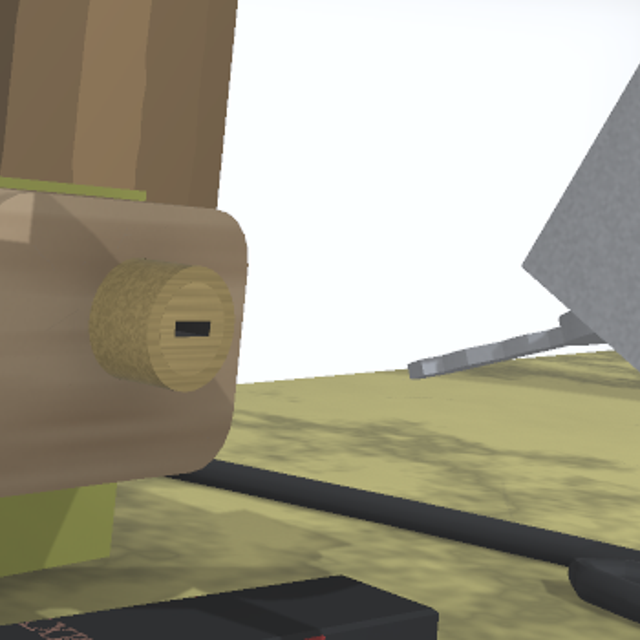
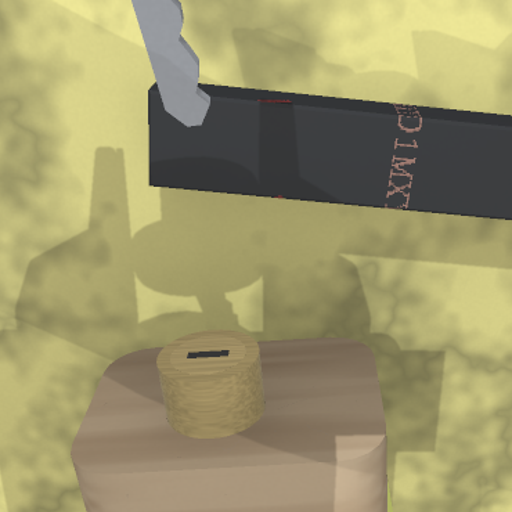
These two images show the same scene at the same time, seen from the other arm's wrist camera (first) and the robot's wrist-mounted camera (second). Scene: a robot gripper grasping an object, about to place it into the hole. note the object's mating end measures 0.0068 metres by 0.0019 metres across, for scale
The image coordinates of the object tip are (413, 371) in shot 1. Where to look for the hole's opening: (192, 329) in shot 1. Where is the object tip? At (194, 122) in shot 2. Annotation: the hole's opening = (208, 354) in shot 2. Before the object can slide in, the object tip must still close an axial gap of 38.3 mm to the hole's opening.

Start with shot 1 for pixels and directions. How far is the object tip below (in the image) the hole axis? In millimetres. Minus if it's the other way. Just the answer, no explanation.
0
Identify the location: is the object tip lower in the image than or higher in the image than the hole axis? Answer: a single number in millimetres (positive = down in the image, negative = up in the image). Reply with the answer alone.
0
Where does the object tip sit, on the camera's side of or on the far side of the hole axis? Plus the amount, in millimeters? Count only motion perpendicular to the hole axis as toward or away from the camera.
Camera's side, 3 mm
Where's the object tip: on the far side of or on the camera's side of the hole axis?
Camera's side
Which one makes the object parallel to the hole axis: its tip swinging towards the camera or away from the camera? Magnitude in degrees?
Away, 2°
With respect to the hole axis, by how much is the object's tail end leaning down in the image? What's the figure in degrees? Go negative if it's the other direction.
-20
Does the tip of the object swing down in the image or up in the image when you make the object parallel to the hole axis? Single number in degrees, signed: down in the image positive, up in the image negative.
-20
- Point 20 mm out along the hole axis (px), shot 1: (307, 349)
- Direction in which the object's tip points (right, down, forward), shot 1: [-0.83, 0.26, 0.49]
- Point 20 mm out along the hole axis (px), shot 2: (191, 243)
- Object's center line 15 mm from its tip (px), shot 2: (166, 20)
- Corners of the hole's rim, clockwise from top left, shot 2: (188, 352), (229, 349), (228, 356), (186, 358)
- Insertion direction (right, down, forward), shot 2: [0.06, 0.87, 0.48]
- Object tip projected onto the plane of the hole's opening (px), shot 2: (226, 353)
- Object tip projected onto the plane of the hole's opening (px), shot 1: (176, 329)
